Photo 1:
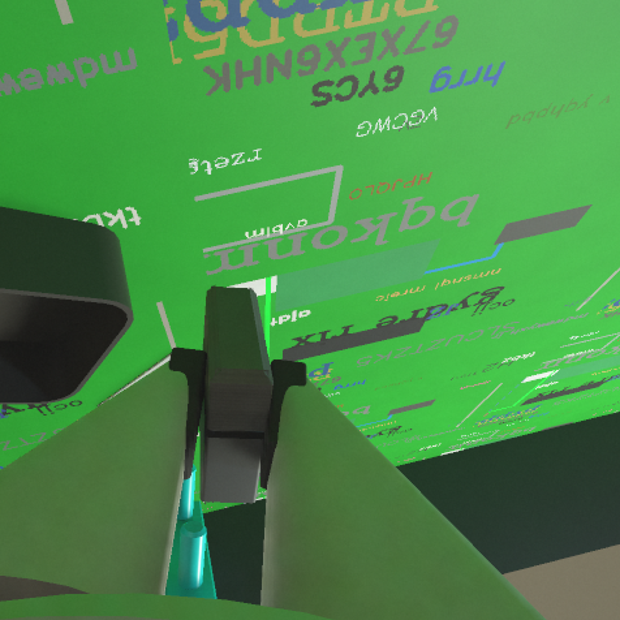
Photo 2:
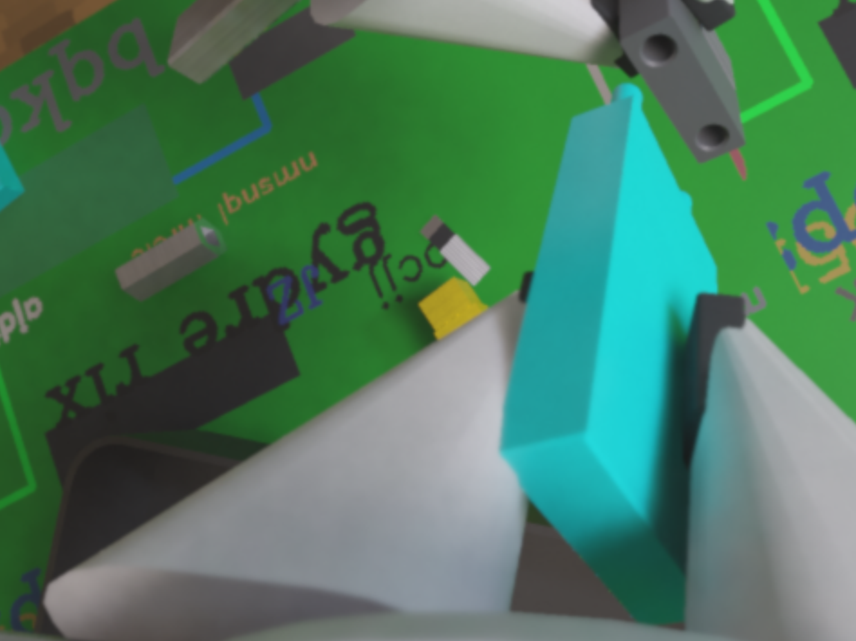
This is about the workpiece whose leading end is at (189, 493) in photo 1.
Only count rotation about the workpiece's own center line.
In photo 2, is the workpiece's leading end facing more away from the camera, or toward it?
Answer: Away

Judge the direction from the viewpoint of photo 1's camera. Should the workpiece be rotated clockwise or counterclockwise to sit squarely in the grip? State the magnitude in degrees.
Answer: Counterclockwise, 30 deg

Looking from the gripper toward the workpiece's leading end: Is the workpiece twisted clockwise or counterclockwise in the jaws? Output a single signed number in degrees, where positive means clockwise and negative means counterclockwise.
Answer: -30

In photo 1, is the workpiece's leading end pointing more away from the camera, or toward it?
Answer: Toward
